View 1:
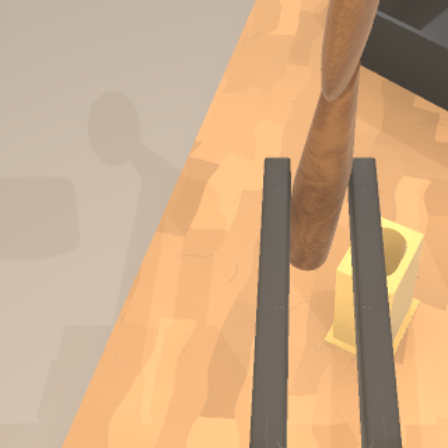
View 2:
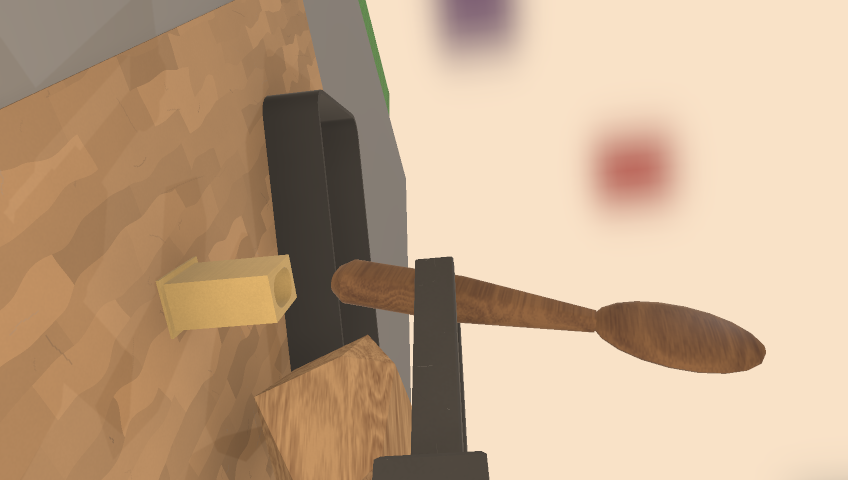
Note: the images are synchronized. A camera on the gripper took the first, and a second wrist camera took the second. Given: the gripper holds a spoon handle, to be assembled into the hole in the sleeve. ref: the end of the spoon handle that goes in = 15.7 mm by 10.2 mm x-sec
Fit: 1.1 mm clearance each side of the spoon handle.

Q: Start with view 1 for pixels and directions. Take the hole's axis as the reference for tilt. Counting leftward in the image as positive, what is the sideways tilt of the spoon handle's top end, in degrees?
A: -5.2°
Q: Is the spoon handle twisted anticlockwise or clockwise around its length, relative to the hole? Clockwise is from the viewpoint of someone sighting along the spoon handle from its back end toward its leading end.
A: anticlockwise
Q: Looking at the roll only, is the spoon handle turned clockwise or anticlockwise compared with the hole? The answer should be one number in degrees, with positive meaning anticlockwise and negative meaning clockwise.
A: 10.6
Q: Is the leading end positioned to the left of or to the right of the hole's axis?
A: left
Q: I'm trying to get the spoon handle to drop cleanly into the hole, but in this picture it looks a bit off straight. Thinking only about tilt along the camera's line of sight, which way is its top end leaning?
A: Toward the camera
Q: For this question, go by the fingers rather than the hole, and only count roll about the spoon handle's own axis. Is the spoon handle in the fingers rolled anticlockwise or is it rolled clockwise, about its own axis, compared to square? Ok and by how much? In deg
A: 17.6° clockwise
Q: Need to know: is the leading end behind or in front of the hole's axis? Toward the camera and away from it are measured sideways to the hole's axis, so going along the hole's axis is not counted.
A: in front
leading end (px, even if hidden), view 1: [309, 245]
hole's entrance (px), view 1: [381, 251]
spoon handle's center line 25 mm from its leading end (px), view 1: [317, 201]
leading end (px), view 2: [337, 278]
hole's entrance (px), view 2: [283, 287]
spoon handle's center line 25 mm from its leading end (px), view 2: [418, 292]
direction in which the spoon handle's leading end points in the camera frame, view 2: [-0.97, -0.14, 0.22]
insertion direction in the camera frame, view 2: [-0.99, 0.09, 0.09]
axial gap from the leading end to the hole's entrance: 27 mm
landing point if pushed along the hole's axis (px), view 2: [251, 286]
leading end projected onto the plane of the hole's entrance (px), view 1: [308, 306]
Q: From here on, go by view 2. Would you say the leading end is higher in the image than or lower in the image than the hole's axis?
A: higher
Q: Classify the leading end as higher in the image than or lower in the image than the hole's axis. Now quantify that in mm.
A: 1 mm higher
